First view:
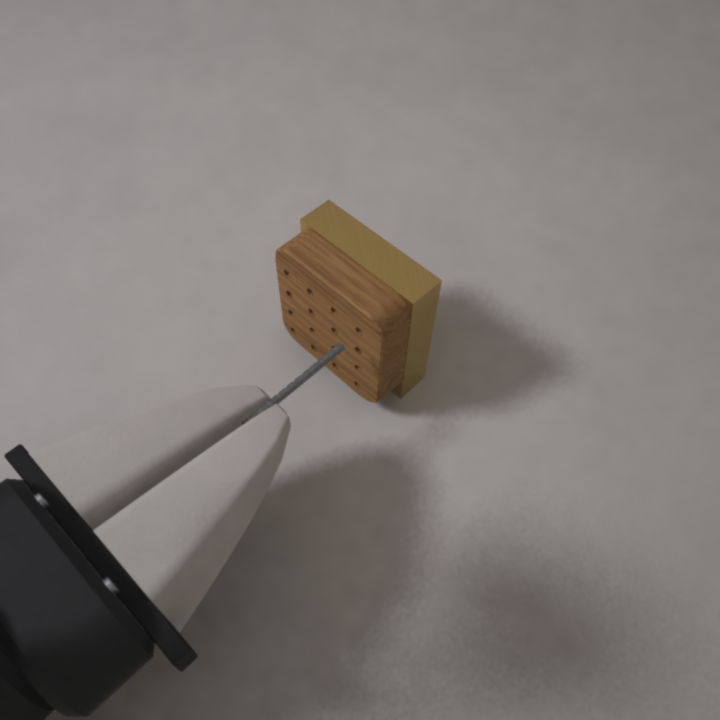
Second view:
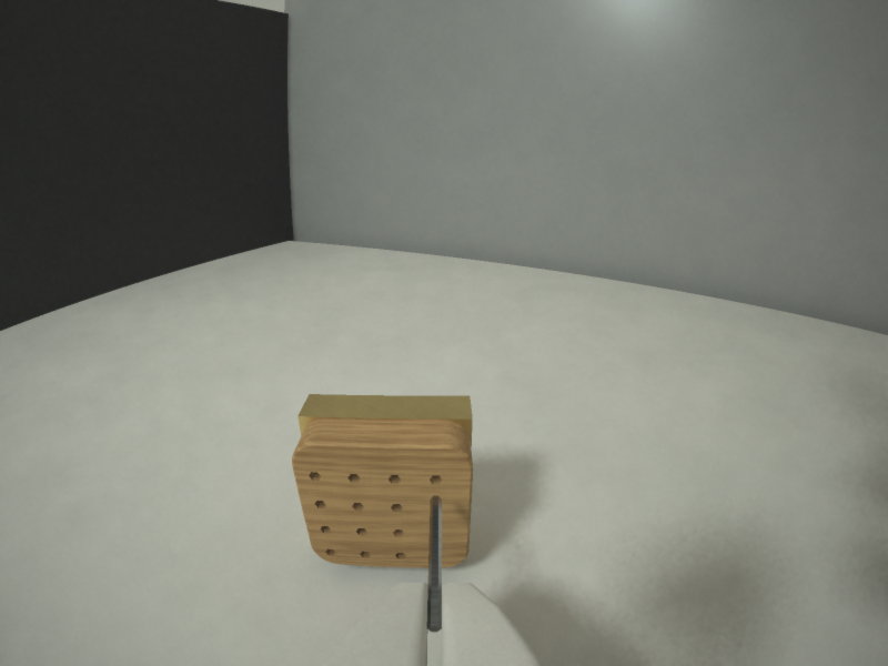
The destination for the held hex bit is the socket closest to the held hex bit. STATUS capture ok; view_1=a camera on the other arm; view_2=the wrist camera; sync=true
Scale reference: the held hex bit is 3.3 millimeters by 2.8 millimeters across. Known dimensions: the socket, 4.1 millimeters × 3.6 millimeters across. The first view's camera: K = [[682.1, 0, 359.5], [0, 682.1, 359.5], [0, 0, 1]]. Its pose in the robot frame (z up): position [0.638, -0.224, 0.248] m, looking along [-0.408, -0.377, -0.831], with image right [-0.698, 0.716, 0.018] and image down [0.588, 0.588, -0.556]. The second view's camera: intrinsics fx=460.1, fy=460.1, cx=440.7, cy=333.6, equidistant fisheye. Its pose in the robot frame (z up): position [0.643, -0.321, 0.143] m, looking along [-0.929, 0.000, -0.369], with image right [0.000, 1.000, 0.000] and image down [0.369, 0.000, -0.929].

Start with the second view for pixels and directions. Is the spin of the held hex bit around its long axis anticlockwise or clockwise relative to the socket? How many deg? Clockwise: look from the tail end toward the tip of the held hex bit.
Unclear from this view: probably between 13° clockwise and 19° anticlockwise. A closer look or another angle would help.
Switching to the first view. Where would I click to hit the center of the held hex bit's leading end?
(342, 345)
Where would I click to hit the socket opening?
(359, 331)
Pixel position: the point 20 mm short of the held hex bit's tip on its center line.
(300, 380)
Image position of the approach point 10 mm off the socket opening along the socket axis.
(339, 347)
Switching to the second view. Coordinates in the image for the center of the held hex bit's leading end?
(435, 498)
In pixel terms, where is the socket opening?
(435, 480)
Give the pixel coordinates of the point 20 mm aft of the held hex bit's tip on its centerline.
(435, 549)
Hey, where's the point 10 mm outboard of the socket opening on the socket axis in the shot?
(435, 501)
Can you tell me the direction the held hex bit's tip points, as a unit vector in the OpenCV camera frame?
[0.00, -0.37, 0.93]
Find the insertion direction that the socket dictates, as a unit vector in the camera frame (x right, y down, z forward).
[0.00, -0.37, 0.93]
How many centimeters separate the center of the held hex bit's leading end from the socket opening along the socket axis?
0.85 cm
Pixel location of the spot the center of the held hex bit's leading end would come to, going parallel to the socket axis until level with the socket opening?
(436, 480)
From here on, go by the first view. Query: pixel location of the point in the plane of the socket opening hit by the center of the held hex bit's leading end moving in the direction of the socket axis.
(359, 332)
